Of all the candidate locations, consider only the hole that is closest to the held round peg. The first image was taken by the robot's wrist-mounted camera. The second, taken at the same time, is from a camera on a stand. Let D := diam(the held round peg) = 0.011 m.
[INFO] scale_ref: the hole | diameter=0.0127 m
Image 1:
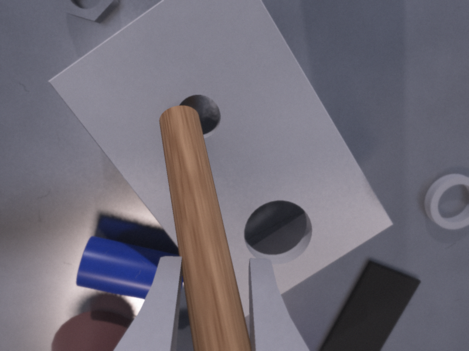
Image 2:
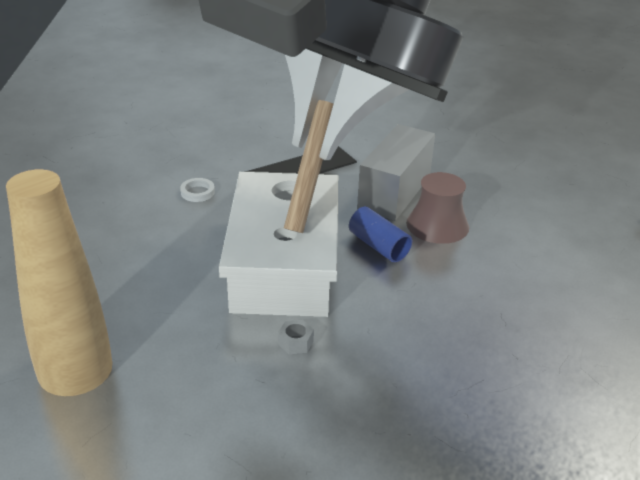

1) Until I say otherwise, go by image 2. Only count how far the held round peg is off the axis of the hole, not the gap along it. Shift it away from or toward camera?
Away
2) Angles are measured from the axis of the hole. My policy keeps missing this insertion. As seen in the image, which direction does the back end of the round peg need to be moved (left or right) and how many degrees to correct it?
Left, 15 degrees
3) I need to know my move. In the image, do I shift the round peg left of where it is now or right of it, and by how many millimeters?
Left of it, 4.3 mm
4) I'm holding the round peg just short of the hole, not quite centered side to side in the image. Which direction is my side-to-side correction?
Leftward.
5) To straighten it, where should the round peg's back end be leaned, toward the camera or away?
It should be leaned toward the camera.
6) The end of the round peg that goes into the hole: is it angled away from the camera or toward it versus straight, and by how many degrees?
Toward the camera, 38°
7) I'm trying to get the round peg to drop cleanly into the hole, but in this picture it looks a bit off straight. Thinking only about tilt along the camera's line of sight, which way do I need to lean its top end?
Toward the camera
